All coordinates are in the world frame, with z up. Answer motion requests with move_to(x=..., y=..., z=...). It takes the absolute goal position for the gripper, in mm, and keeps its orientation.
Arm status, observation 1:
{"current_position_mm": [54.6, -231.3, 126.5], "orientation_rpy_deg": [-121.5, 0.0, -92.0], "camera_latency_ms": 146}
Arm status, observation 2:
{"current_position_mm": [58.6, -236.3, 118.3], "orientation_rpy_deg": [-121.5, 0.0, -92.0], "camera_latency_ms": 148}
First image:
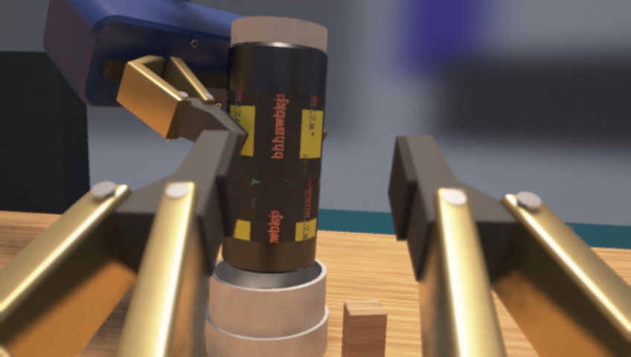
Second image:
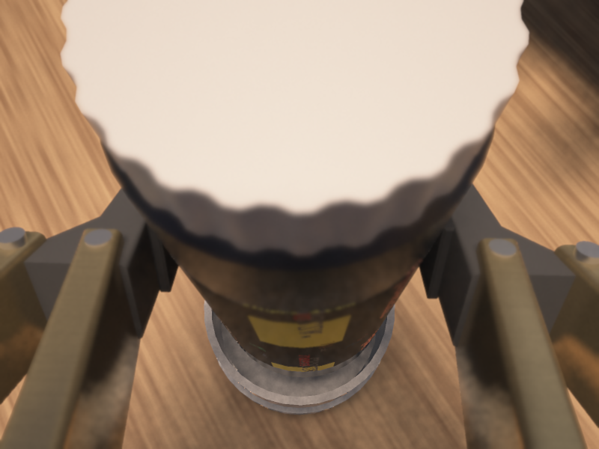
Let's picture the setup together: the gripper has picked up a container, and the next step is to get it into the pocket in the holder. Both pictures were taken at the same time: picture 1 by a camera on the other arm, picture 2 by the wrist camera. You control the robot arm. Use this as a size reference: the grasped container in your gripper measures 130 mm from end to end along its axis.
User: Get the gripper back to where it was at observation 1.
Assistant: move_to(x=54.6, y=-231.3, z=126.5)

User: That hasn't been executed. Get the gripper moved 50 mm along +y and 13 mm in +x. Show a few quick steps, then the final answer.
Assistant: Now at [58.6, -236.3, 118.3]
Move by [13.0, 50.0, 0.0]
x: 58.6 + 13.0 = 71.6
y: -236.3 + 50.0 = -186.3
z: 118.3 + 0.0 = 118.3
Answer: move_to(x=71.6, y=-186.3, z=118.3)

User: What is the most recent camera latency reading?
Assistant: 148 ms
